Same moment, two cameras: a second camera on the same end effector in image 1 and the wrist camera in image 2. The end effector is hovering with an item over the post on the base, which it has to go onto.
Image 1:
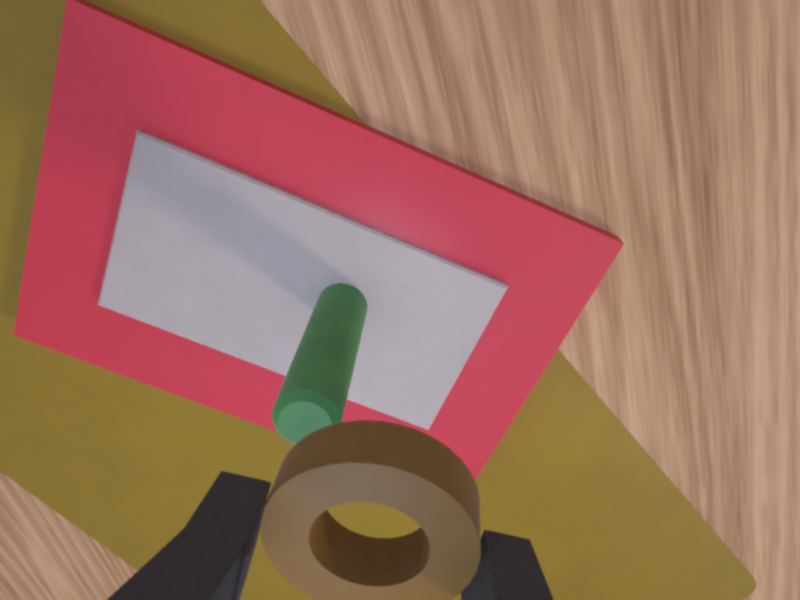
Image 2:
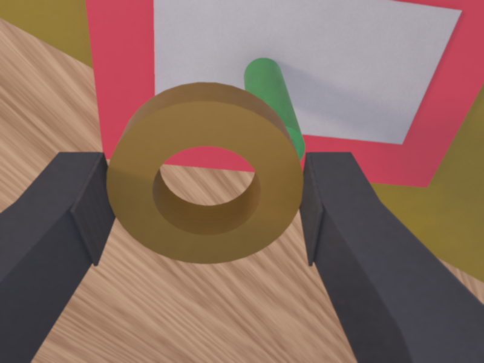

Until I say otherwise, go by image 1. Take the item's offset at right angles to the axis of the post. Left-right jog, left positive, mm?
19.7 mm
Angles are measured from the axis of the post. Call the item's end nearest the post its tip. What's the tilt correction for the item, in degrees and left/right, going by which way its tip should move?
2° left
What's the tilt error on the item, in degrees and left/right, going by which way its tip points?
2° right
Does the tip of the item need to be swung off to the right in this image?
No.
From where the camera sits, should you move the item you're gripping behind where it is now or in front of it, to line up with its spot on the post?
In front
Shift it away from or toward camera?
Toward
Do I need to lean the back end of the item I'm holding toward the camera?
Yes.
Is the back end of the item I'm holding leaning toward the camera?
No.
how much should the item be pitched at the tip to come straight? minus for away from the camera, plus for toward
-4°
